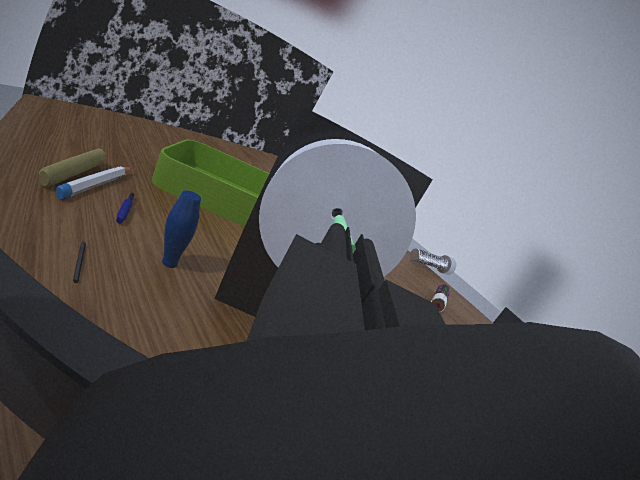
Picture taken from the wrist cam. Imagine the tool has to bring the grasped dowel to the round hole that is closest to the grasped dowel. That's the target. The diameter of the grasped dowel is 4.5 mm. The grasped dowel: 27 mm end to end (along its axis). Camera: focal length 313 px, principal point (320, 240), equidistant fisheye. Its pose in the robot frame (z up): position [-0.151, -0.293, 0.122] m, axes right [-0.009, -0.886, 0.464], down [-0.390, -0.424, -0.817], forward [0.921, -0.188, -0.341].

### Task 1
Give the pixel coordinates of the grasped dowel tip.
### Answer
(339, 220)
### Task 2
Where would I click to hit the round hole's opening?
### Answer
(337, 214)
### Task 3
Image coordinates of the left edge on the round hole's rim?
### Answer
(331, 215)
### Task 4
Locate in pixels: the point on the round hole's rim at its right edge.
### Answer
(342, 213)
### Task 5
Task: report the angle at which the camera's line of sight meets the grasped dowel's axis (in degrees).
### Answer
23 degrees
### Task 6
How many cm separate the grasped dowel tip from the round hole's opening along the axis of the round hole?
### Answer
0.7 cm
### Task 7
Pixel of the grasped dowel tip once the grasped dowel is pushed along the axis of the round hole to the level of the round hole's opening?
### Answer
(338, 215)
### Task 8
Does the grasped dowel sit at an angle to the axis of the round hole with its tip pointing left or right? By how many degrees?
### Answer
Hard to tell from this view: somewhere between 21 degrees left and 10 degrees right. I'd look again from closer, or from another side.
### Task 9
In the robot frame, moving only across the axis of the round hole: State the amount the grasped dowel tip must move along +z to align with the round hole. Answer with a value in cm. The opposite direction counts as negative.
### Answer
0.0
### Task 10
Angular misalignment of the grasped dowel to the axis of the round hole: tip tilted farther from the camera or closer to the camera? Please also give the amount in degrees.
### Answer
Unclear from this view: probably between 15 degrees closer and 16 degrees farther. I'd look again from closer, or from another side.
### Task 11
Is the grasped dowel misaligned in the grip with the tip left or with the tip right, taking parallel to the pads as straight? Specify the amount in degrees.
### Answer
Hard to tell from this view: somewhere between 26 degrees left and 3 degrees right. A closer look or another angle would help.
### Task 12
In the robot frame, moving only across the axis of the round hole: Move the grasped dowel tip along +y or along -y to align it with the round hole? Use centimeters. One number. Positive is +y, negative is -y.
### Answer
0.1
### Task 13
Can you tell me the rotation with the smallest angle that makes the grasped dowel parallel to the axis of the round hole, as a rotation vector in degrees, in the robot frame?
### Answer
[0, 0, -4]
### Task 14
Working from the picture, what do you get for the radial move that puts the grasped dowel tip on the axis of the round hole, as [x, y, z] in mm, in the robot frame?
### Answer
[0.0, 0.6, 0.2]
